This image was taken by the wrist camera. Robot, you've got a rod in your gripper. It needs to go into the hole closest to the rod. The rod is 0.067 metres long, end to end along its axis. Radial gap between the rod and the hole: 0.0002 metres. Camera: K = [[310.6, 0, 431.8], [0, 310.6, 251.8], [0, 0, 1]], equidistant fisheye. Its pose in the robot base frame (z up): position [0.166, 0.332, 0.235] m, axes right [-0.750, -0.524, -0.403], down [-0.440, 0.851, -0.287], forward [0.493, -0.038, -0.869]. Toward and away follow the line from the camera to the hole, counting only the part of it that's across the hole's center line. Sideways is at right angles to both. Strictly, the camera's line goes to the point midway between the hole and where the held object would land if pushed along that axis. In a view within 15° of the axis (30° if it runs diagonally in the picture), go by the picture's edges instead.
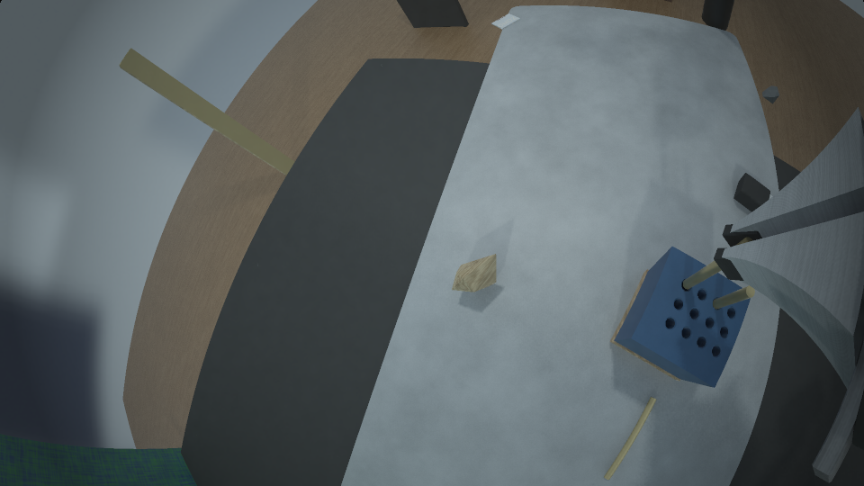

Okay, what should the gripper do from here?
It's lined up and straight, so guide it straight in.

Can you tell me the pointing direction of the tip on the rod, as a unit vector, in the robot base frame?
[0.00, 0.00, -1.00]

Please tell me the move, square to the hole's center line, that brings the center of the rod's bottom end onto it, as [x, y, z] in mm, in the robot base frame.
[0.0, 0.6, 0.0]

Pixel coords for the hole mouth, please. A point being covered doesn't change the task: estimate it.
(686,285)

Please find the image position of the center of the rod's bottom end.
(687,284)

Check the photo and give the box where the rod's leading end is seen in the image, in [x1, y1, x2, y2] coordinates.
[682, 279, 691, 289]

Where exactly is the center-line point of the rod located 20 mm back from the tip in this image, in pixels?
(701,275)

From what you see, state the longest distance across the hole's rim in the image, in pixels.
11

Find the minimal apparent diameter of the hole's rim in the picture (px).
9

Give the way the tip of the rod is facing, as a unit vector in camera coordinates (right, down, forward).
[0.40, 0.29, 0.87]

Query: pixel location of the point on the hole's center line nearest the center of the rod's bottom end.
(686,285)

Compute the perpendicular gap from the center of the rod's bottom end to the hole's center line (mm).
1
